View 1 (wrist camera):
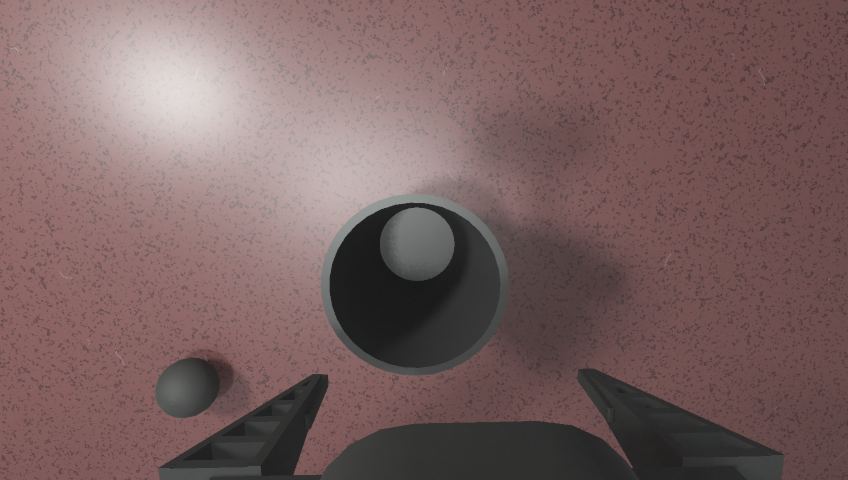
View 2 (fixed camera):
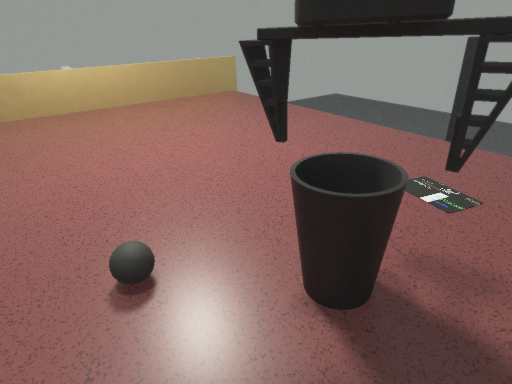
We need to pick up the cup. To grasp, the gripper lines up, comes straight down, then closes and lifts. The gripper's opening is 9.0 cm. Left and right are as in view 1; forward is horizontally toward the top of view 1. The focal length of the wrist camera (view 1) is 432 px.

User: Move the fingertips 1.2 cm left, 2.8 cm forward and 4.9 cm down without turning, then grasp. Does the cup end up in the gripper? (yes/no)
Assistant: yes

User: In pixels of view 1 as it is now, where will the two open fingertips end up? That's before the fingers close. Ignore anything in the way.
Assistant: (321, 272) and (516, 268)
